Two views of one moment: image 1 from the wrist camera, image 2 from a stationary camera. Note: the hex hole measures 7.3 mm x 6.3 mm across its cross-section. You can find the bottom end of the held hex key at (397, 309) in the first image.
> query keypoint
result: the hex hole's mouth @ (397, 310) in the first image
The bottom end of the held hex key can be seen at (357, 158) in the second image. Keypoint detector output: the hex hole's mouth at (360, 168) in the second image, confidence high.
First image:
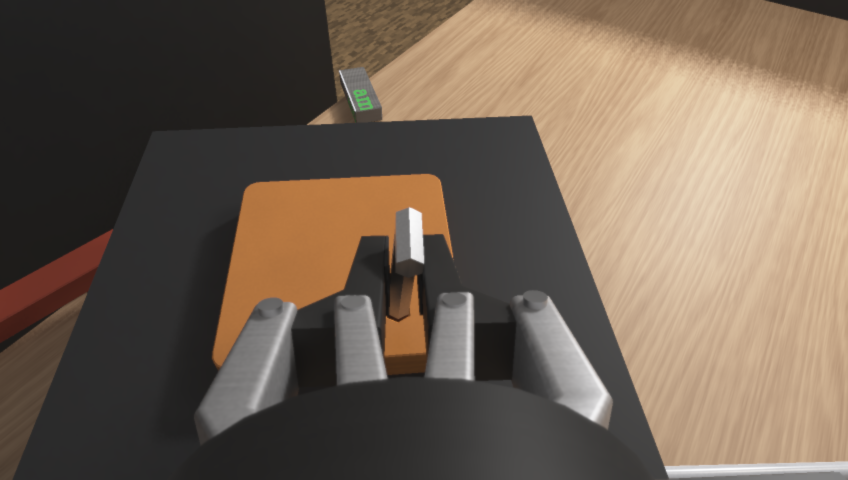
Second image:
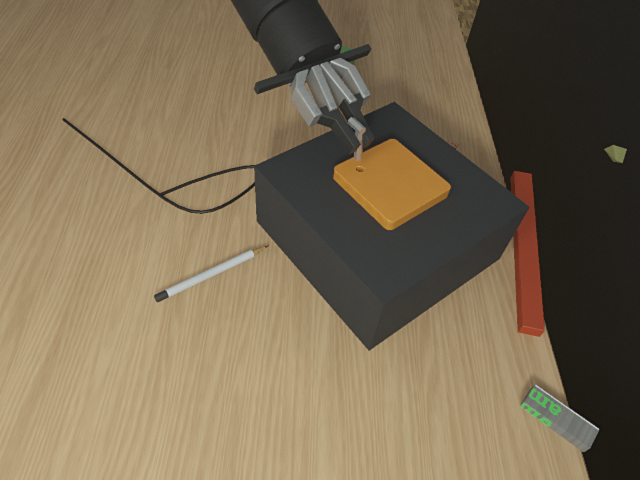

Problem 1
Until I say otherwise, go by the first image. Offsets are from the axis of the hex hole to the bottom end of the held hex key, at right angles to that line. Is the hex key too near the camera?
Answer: Yes
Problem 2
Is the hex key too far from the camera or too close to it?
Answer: Too close to the camera, by 4.9 mm.
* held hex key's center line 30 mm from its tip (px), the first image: (407, 236)
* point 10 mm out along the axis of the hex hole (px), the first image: (396, 290)
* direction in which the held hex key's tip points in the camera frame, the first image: [-0.11, 0.66, 0.74]
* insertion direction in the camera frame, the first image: [-0.01, 0.66, 0.75]
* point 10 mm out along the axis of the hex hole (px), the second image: (361, 160)
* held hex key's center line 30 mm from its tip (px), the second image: (359, 131)
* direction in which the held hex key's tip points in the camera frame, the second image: [0.03, 0.57, 0.82]
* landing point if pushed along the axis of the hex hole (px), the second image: (356, 165)
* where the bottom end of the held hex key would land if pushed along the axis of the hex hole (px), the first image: (398, 325)
